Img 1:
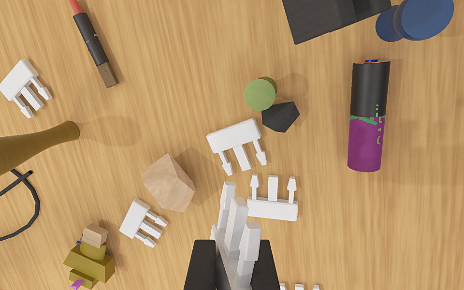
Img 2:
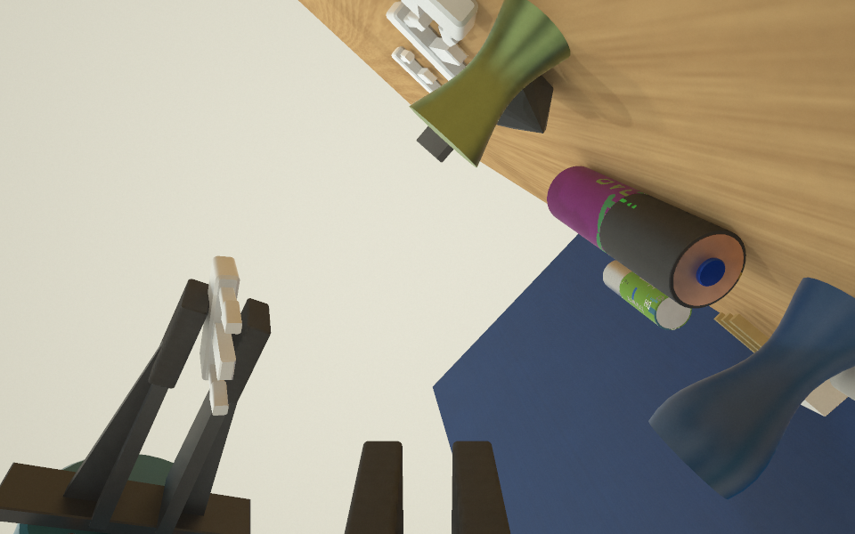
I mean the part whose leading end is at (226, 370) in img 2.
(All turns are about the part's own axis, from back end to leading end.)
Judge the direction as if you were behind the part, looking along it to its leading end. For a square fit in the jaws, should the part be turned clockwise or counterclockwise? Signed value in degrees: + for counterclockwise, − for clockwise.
14

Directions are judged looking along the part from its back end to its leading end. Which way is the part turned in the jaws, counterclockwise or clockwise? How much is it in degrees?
clockwise, 14°

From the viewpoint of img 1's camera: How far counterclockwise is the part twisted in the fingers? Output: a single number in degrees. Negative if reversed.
14

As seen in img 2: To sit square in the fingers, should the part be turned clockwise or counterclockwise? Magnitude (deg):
clockwise, 14°
